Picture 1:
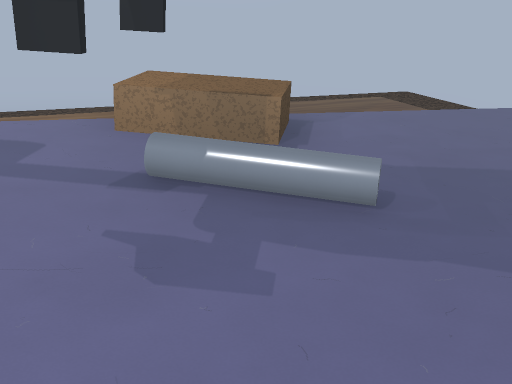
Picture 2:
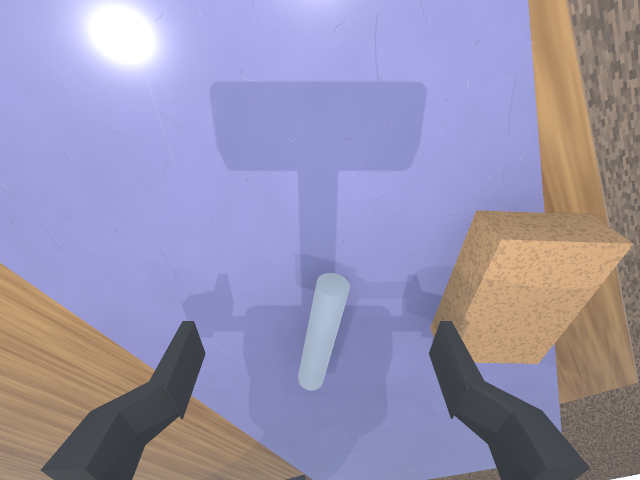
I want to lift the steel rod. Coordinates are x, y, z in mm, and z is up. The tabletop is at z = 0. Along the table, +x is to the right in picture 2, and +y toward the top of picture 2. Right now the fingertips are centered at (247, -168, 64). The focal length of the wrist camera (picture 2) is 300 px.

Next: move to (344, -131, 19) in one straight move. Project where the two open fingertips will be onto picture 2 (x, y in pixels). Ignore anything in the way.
(405, 214) and (613, 215)

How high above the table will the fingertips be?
19 mm

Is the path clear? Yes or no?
No

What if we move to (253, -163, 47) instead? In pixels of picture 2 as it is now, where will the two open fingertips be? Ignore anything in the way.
(220, 300) and (436, 300)

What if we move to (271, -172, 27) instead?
(266, 285) and (454, 285)

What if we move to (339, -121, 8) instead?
(393, 186) and (596, 186)
